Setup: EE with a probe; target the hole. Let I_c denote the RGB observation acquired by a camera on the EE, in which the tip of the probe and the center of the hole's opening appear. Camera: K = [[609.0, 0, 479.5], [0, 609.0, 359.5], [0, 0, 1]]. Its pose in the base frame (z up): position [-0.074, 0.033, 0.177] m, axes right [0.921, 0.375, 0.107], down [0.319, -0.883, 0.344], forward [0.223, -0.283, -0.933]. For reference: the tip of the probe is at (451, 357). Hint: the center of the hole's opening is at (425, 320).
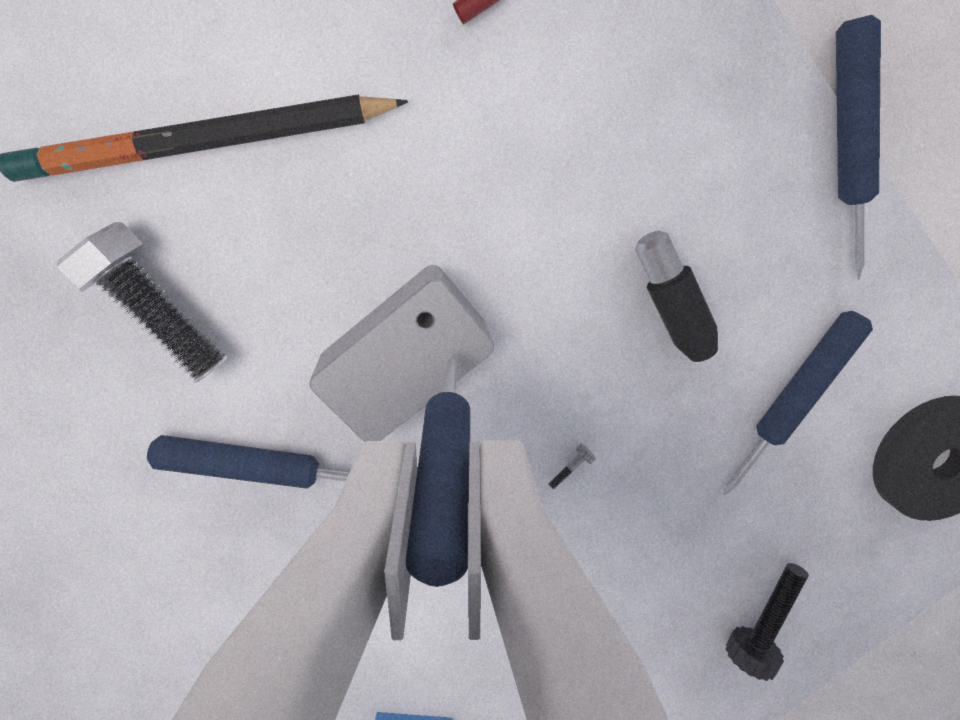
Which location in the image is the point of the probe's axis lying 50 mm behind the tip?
(443, 479)

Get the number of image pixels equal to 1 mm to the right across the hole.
3.8

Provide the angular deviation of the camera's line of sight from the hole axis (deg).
17 deg

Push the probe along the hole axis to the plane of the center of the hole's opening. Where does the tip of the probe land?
(450, 350)

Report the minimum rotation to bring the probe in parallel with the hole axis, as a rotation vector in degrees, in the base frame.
[-10, 2, 0]

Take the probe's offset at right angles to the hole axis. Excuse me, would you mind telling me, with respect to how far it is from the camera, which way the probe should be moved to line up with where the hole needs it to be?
Nearer the camera

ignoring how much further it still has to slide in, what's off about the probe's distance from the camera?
it's too far

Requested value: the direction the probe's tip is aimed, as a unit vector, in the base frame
[0.04, 0.17, -0.98]

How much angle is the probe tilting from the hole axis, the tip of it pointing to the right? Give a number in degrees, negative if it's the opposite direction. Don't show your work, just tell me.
7

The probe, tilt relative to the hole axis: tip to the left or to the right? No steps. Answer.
right

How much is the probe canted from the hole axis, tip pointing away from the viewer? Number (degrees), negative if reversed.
-8

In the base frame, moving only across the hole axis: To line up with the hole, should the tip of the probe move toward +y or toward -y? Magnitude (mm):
+y, 5.6 mm

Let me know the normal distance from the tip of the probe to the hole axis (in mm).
11.0 mm
